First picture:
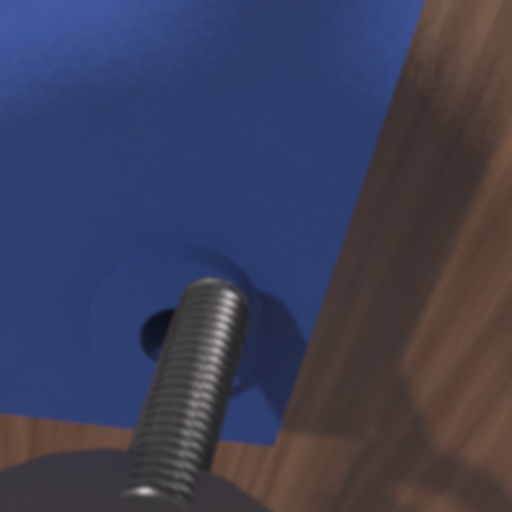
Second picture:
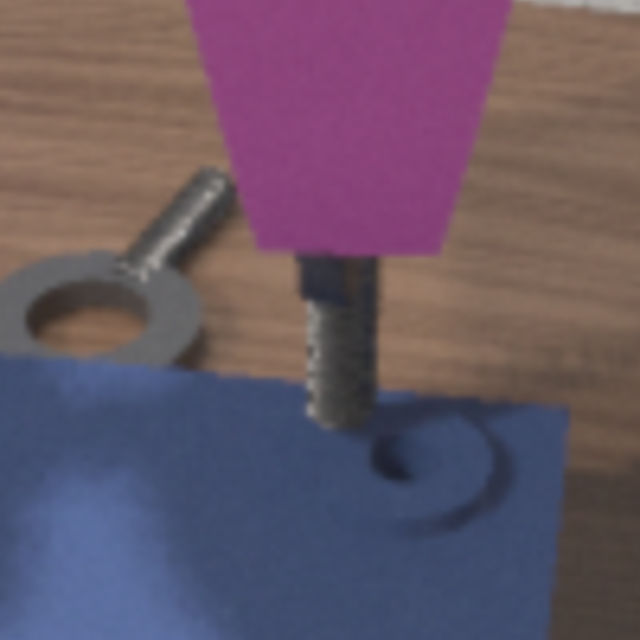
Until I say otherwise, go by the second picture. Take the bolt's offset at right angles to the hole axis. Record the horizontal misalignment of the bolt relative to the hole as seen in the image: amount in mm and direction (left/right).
7 mm left
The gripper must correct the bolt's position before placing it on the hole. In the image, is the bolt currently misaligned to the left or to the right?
To the left
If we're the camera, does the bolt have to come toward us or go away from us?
toward us
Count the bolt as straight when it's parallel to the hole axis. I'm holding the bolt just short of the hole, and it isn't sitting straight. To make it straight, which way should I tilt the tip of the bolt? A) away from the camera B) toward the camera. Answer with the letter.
B
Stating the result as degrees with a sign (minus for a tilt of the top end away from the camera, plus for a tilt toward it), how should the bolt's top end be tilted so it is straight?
-11°
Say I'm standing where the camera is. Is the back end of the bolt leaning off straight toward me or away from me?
Toward
